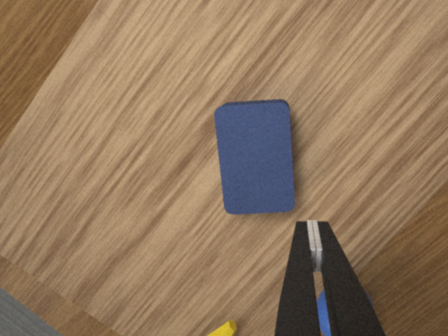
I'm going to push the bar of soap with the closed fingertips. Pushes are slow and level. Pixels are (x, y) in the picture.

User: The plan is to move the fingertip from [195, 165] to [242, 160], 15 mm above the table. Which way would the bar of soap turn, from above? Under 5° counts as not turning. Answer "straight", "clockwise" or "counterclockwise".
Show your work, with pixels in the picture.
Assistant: In the picture, it goes mostly right.
The center of mass is at [257, 156].
The push's line passes through the center of mass.
Pushing right, through the center of mass, slides it with almost no turn.
Answer: straight
